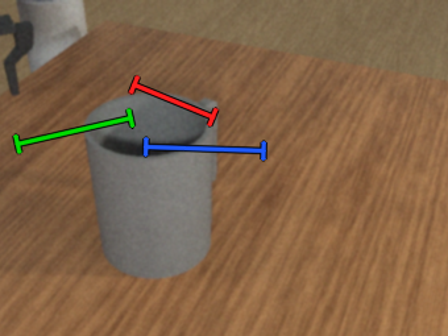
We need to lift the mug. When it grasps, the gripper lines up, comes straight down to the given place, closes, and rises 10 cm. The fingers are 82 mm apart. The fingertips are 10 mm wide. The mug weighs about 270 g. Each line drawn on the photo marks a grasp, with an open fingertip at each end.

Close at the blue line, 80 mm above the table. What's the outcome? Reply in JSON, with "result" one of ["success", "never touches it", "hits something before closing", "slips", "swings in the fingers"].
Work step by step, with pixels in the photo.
Open fingertips: (145, 146) and (263, 150)
Way in: clear.
The fingers overlap it by 24 mm from their tips.
Width at the pads: 4 mm
Once gripped, the pads press on it head-on.
Weight: about 270 g
Center of mass: (158, 190), 37 mm horizontally from the middle of where it's gripped
The pads can hold that.
Answer: {"result": "success"}
